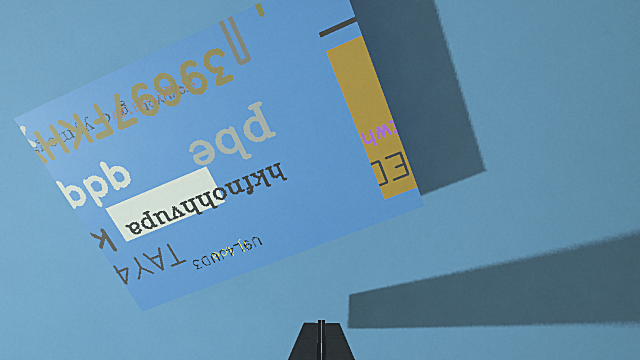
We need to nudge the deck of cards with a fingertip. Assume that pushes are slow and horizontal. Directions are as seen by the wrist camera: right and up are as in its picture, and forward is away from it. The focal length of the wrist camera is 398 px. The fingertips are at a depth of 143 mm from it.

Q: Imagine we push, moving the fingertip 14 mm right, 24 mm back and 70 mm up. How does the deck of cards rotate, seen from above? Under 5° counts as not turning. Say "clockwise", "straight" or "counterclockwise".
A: counterclockwise

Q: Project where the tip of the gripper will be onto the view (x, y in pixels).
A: (367, 135)

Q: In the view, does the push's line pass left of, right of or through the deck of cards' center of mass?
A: Right of it
